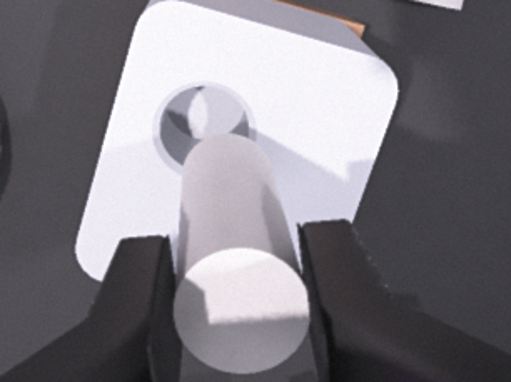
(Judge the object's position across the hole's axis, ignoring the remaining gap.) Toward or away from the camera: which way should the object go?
Toward the camera
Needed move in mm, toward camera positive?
8 mm
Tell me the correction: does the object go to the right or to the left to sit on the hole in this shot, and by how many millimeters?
To the left, 6 millimeters
